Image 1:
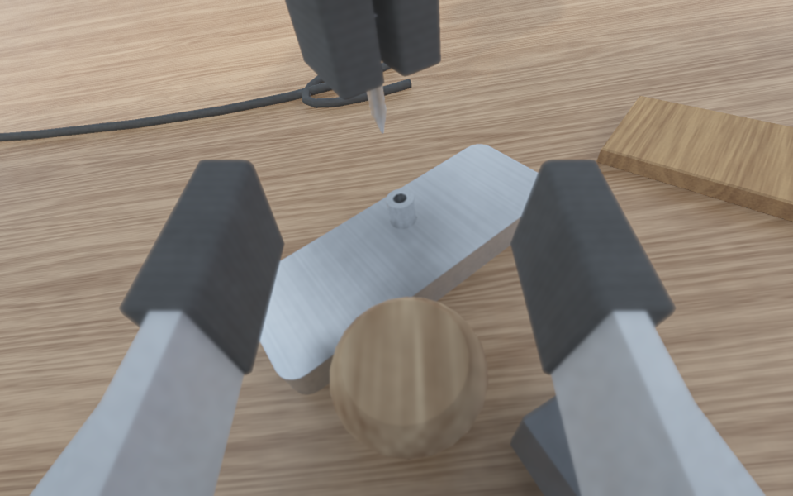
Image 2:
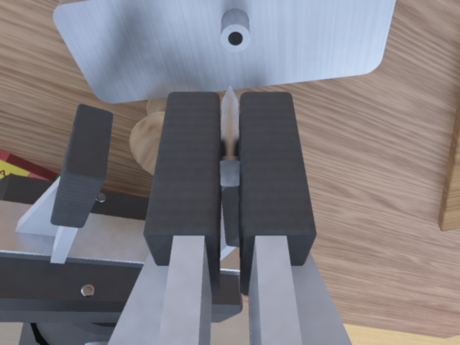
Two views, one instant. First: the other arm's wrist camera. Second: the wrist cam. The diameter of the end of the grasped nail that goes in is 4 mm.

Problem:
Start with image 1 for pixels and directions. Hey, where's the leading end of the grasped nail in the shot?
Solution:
(382, 133)

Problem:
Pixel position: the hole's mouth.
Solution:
(399, 198)

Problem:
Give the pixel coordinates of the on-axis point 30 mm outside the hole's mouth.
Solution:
(385, 111)

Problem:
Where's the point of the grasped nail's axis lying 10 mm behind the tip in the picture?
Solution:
(376, 97)

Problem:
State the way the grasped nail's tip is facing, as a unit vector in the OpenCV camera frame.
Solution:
[0.12, 0.63, 0.76]

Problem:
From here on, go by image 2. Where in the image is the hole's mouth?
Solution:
(235, 38)

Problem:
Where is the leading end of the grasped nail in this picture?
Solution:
(230, 86)

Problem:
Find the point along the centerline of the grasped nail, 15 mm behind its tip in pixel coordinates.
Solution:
(230, 128)

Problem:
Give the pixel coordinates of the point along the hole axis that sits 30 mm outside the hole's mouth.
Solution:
(236, 104)

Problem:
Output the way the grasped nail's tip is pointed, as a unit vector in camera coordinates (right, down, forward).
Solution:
[0.00, -0.78, 0.62]

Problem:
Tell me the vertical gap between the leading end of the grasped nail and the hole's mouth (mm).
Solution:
24.1

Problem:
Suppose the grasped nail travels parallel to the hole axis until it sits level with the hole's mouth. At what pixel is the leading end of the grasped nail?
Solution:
(230, 36)

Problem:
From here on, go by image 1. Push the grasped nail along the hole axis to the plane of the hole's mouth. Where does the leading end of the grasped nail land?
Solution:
(394, 199)

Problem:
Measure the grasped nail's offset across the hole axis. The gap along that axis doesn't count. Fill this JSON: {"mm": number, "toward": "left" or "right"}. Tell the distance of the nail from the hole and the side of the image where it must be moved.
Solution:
{"mm": 1.8, "toward": "right"}
